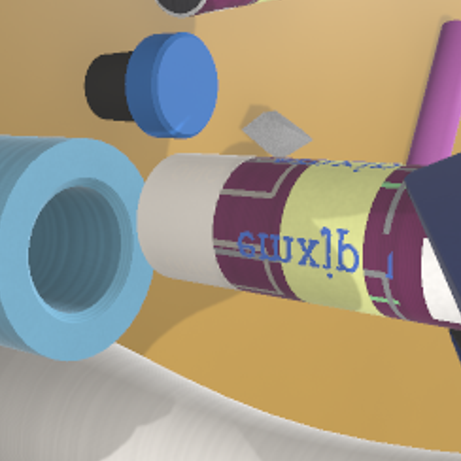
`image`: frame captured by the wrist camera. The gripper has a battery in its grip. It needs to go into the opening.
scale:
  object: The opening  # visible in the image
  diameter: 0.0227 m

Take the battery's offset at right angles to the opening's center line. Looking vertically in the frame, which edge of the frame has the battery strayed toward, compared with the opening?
The top edge
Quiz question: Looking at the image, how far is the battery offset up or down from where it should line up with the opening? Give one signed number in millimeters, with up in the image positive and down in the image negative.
+8.0 mm
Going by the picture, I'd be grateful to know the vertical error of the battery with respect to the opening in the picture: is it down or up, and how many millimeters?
Up, 8.0 mm
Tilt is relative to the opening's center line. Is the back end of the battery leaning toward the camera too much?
Yes
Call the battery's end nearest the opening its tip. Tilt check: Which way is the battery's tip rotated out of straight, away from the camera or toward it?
The tip is rotated 3° away from the camera.
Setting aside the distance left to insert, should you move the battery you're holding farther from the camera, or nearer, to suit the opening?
Nearer
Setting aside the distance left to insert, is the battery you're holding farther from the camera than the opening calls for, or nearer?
Farther
